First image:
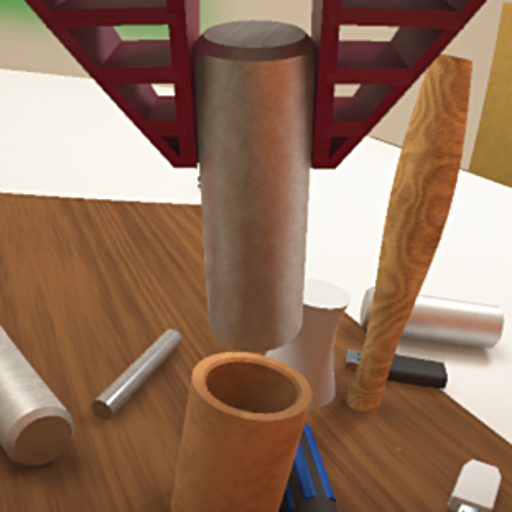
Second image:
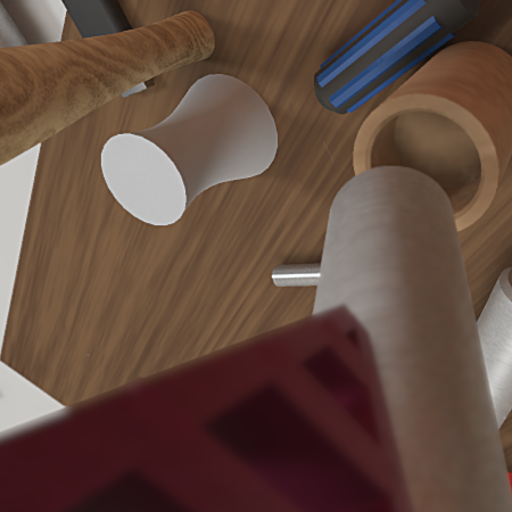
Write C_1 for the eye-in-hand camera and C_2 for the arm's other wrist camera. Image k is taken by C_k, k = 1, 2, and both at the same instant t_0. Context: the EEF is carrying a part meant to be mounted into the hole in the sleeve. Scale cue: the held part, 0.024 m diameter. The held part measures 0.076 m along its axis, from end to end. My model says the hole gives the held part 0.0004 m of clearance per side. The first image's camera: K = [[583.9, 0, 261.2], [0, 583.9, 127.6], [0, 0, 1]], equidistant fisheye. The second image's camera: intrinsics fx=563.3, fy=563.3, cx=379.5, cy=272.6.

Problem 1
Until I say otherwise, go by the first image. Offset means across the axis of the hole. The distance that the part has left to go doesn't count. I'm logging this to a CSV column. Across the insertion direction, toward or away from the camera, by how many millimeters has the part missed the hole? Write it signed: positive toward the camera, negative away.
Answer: -3
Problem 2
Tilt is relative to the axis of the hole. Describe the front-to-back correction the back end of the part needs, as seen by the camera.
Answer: Leaning away from the camera
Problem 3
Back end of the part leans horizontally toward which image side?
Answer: Left
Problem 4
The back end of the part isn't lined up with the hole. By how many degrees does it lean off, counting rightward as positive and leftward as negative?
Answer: -8.4°
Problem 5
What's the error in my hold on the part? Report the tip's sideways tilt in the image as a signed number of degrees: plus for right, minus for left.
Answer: 8.4°
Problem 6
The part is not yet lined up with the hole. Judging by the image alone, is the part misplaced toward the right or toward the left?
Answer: Toward the left
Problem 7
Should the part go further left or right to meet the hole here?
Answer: right
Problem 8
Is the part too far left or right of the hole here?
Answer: left
